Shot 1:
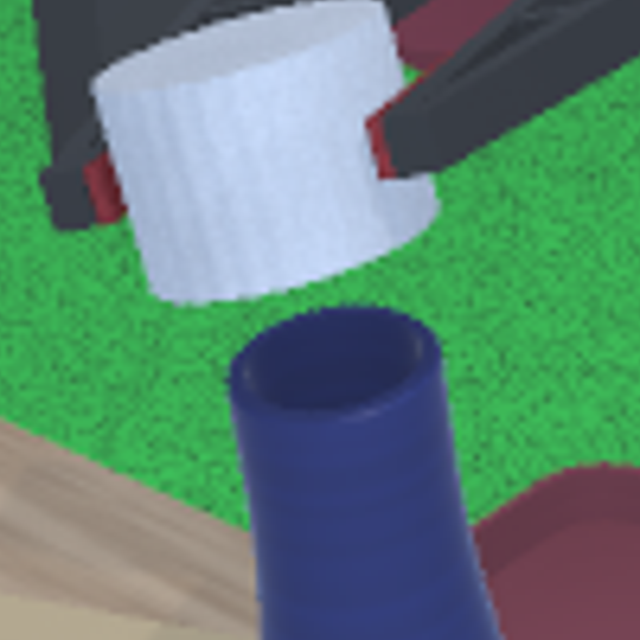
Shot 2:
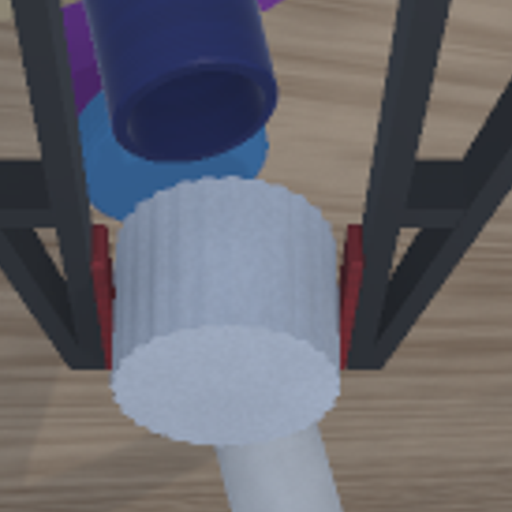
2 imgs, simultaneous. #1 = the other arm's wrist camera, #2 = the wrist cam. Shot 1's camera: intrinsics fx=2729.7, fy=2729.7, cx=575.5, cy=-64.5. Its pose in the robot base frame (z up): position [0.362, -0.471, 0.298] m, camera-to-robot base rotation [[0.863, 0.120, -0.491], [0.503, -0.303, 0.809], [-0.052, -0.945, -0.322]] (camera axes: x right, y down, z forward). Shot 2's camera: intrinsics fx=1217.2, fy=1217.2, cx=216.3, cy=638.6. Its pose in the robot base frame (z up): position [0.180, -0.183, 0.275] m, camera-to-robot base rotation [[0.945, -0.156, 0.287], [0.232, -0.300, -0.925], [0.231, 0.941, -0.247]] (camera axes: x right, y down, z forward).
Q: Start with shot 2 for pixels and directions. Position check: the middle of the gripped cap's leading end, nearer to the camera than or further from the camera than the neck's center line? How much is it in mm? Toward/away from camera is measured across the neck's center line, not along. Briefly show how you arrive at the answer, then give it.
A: Shot 2: leading end at [225, 252], neck at [196, 116]
Shot 1: leading end at [295, 246], neck at [333, 360]
Let g be the gap along the axis, d the offset away from shot 2's camera, and s the offset to the right in shot 2
s ≈ -0.2 mm
In shot 2 it looks 14.9 mm out along the axis: 0.85 g + 0.53 d = 14.9
In shot 1 it looks 10.1 mm out along the axis: 0.85 g - 0.5 d - 0.16 s = 10.1
Solving: g = 14.6 mm, d = 4.7 mm
Answer: 4.7 mm further

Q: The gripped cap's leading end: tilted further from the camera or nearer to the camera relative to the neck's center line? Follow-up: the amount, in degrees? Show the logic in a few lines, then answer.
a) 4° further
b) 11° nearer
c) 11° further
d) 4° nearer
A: If it were straight, the gripped cap would be seen about 64° from end-on
It's seen about 53° from end-on
Its back end leans 64 - 53 = 11° nearer to the camera, so its leading end points further from the camera
Answer: c

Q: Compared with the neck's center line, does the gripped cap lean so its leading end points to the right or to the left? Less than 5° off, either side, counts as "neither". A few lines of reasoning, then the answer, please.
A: Leading end at [225, 252]
10 mm back along its center line: [225, 325]
If it were straight, that would be at [243, 331]
The difference has a component of 15.9 px to the left
At about 8.76 px/mm, that's 15.9 / 8.76 = 1.8 mm
Its back end leans asin(1.8 / 10) = 10° that way, so its leading end points to the right
Answer: right
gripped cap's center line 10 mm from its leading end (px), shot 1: [264, 137]
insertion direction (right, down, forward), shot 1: [0.10, 0.91, 0.40]
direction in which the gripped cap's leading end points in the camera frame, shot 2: [0.00, -0.94, 0.34]
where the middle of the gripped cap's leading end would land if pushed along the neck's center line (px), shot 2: [199, 138]
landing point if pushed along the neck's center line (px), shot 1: [319, 390]

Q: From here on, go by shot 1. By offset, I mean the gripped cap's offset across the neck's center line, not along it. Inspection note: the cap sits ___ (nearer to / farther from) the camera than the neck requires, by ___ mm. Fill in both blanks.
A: Nearer to, 4.5 mm

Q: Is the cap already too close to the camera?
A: Yes
